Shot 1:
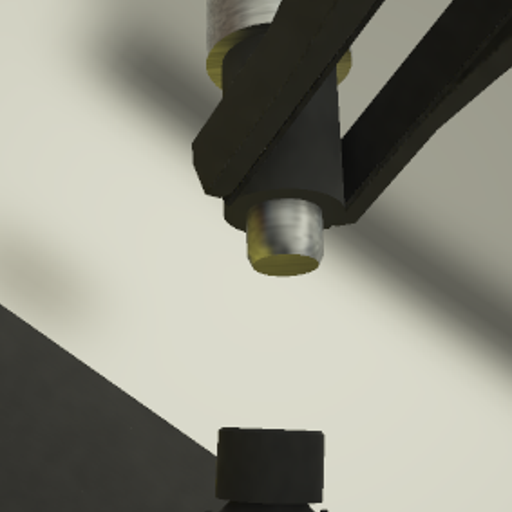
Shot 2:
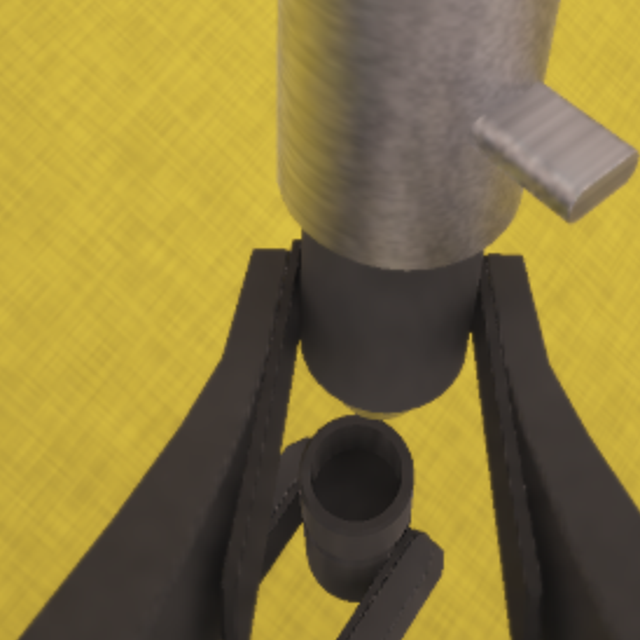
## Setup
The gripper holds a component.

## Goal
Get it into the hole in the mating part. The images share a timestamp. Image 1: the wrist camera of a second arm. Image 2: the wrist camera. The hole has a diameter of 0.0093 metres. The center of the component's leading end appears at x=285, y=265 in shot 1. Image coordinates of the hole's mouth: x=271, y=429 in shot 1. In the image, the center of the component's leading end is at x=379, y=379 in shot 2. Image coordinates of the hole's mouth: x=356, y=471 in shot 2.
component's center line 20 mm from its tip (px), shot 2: x=393, y=229
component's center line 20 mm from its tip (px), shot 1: x=280, y=114
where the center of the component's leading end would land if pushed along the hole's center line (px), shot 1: x=279, y=429
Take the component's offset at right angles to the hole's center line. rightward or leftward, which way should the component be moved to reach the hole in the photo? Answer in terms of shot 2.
leftward
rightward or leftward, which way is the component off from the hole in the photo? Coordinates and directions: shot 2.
rightward
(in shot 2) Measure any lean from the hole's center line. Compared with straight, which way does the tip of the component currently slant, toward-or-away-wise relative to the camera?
Toward the camera
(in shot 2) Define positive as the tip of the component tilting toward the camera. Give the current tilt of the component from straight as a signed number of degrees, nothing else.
9
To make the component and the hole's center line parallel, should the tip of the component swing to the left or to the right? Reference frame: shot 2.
right
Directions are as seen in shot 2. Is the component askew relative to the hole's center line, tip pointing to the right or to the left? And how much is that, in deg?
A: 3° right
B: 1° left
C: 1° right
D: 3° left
D
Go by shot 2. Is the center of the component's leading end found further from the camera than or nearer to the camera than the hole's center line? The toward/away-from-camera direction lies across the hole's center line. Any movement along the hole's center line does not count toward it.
further
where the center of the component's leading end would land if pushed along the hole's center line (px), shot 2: x=377, y=460
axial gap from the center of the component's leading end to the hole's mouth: 19 mm
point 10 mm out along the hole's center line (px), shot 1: x=275, y=338
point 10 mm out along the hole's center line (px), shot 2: x=355, y=431
